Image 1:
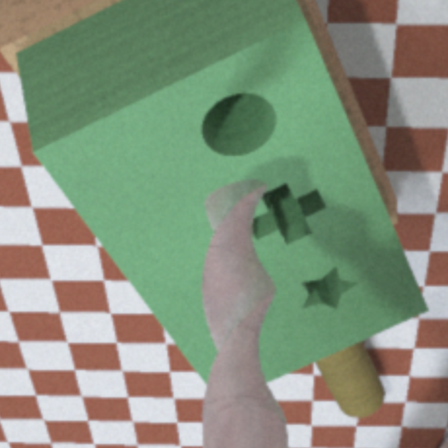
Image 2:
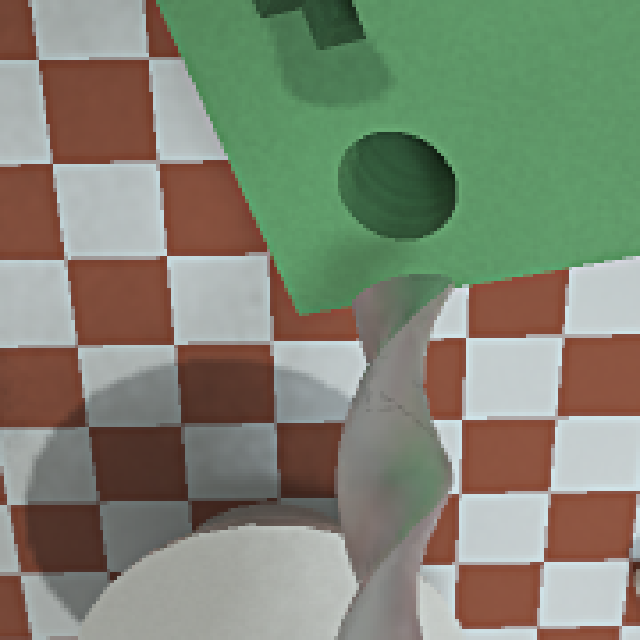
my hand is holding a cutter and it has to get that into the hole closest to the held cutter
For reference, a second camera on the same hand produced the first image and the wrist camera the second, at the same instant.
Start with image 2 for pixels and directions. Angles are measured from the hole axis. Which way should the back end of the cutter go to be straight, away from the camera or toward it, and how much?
Toward the camera, 3 degrees.

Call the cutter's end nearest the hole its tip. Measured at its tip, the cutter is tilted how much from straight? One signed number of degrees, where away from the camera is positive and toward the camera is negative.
-3°

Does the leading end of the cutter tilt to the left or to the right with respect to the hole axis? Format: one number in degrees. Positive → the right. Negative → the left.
-13

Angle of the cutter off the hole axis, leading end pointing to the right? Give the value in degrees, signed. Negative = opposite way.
-13
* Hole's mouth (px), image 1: [239, 125]
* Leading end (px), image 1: [235, 195]
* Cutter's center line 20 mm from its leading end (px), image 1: [239, 291]
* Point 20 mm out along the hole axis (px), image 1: [273, 218]
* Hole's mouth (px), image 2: [397, 186]
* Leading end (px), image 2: [402, 294]
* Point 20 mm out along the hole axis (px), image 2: [341, 323]
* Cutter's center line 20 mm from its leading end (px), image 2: [394, 479]
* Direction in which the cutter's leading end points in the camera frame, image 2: [0.05, -0.82, 0.57]
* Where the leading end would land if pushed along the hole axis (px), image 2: [440, 195]
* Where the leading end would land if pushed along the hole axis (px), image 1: [212, 127]
